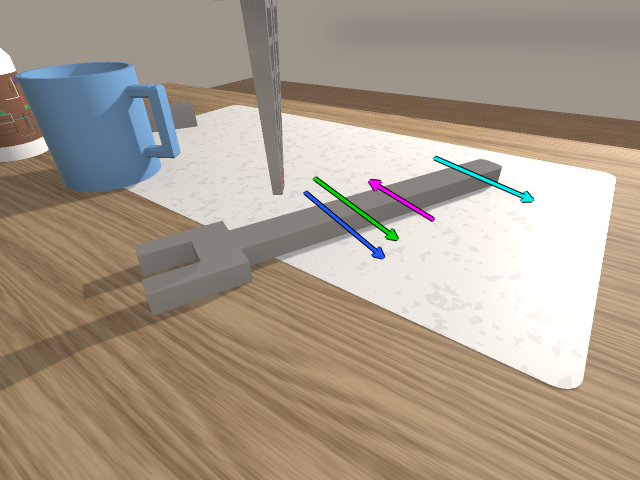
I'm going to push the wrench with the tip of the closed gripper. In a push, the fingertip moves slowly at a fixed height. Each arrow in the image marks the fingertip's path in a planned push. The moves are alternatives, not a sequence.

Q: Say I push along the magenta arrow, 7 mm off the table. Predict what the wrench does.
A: It slides, and turns counterclockwise by about 20° (seen from above).

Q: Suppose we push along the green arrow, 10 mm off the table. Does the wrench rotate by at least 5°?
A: Yes

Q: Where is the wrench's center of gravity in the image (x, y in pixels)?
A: [338, 217]
